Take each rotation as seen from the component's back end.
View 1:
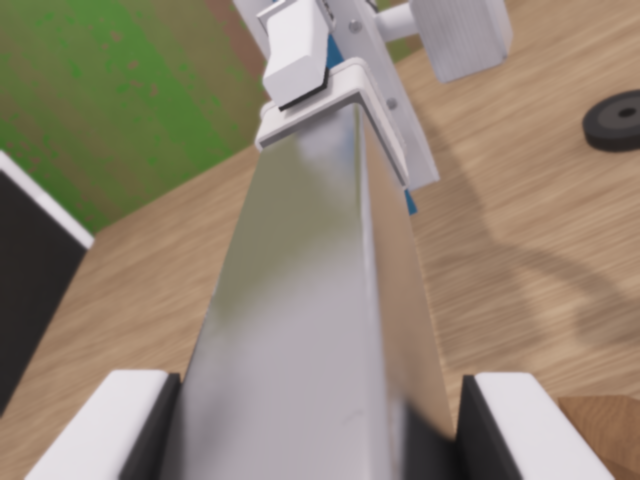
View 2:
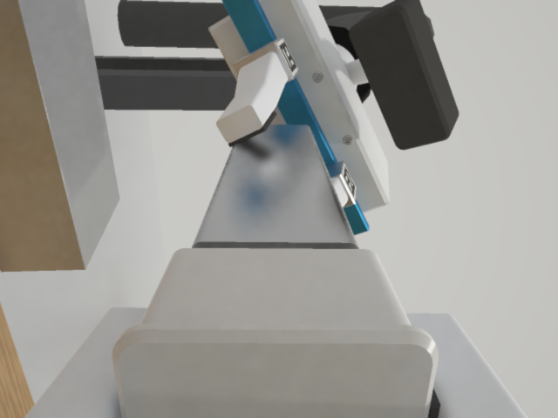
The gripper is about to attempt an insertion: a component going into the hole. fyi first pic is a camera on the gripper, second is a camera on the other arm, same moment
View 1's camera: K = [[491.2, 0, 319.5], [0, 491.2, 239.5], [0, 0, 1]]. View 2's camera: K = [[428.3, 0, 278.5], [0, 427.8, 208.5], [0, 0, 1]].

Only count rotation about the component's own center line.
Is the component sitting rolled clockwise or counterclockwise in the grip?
counterclockwise
